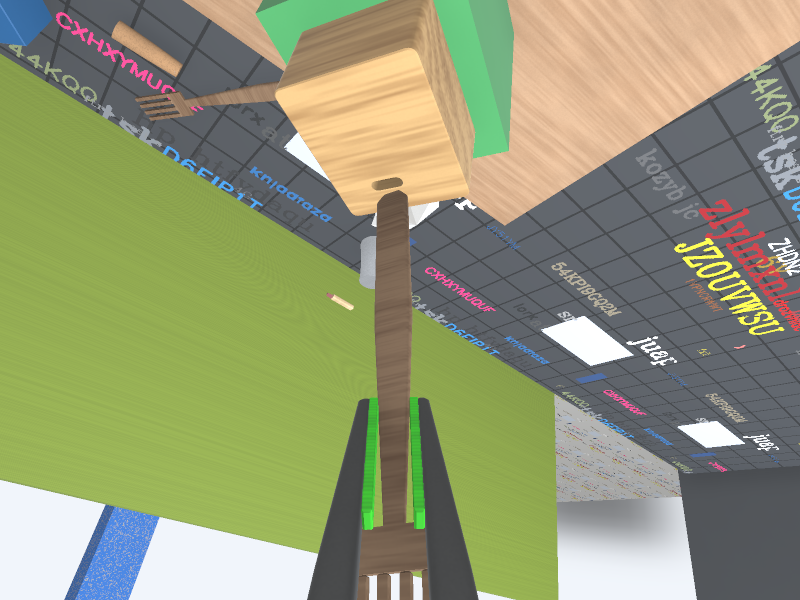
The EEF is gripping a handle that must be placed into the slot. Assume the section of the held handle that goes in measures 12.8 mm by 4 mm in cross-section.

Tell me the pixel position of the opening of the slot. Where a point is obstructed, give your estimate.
[386, 184]
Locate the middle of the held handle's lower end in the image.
[392, 194]
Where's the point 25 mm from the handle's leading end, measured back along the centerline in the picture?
[392, 238]
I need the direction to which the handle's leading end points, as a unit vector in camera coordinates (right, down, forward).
[-0.01, -0.78, 0.63]
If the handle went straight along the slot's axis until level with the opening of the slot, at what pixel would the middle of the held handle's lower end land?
[396, 176]
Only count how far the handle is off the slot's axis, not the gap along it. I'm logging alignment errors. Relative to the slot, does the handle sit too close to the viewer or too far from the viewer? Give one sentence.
It sits too close to the viewer.
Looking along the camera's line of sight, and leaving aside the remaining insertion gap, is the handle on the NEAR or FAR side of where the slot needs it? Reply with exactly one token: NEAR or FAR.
NEAR
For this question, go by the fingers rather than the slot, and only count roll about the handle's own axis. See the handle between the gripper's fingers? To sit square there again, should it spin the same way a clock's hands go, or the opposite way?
It should spin the same way as a clock's hands, by 21.3°.
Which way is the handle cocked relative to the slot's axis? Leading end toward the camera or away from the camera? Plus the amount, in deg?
8.4° away
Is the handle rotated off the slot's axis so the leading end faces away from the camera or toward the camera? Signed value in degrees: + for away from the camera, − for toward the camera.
8.4
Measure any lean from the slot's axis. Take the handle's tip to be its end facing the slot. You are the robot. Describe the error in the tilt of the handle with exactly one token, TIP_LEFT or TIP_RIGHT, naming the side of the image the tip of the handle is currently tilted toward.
TIP_LEFT
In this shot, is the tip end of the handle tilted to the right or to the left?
It's tilted to the left.
